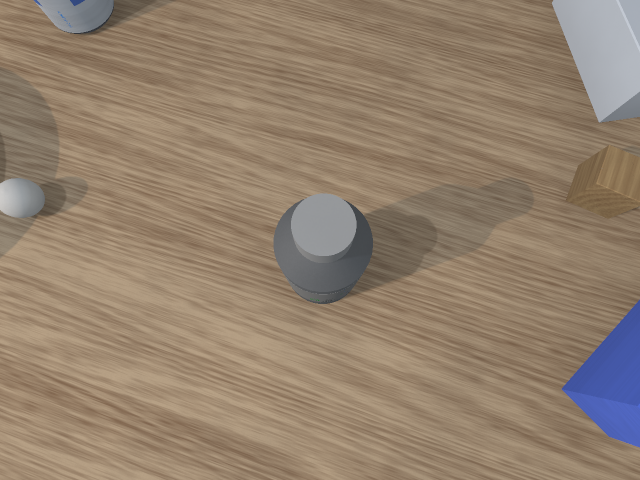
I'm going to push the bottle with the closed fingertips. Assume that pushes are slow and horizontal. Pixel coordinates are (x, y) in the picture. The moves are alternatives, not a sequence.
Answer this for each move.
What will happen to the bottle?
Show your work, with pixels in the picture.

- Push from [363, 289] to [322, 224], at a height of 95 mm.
Center of mass: [322, 253]
The push is 95 mm up, and the edge of the base is 25 mm past the center of mass.
Tipping takes table friction over about 0.3, and most tables have more.
Answer: It starts to tip over.

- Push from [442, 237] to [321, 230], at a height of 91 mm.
Center of mass: [322, 253]
The push is 91 mm up, and the edge of the base is 25 mm past the center of mass.
Tipping takes table friction over about 0.3, and most tables have more.
Answer: It starts to tip over.

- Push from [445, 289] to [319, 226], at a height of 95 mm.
Center of mass: [322, 253]
The push is 95 mm up, and the edge of the base is 25 mm past the center of mass.
Tipping takes table friction over about 0.3, and most tables have more.
Answer: It starts to tip over.
